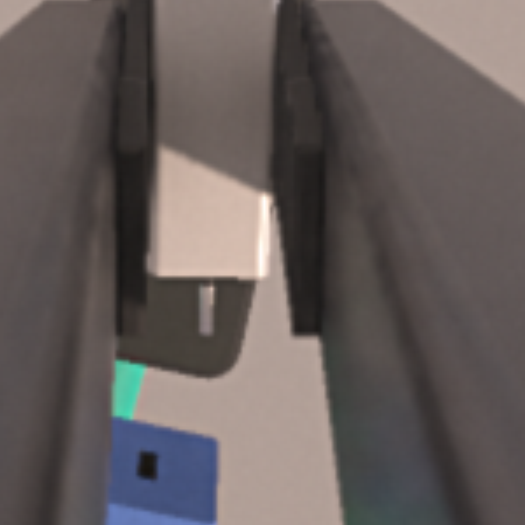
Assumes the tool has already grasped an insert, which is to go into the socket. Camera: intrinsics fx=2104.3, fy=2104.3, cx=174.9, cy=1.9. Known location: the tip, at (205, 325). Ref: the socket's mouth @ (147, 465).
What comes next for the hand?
Tilt the insert's tail end 11 degrees right, pivoting on its tip. Shift the insert 2 mm left and 8 mm toward the camera. Then guide it straight in.
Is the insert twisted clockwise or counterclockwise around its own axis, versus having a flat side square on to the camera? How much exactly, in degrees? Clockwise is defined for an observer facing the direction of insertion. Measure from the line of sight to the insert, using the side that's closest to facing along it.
Hard to tell from this view: somewhere between 24 degrees clockwise and 10 degrees counterclockwise. A closer look or another angle would help.
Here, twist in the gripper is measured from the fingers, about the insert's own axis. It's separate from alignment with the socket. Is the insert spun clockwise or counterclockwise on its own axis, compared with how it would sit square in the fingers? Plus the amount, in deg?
Can't tell exactly from this view: somewhere between 24 degrees clockwise and 9 degrees counterclockwise. I'd look again from closer, or from another side.
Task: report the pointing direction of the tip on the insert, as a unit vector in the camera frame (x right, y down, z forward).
[-0.02, 0.97, 0.25]
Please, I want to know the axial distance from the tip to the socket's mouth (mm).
9 mm
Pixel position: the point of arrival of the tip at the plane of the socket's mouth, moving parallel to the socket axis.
(180, 427)
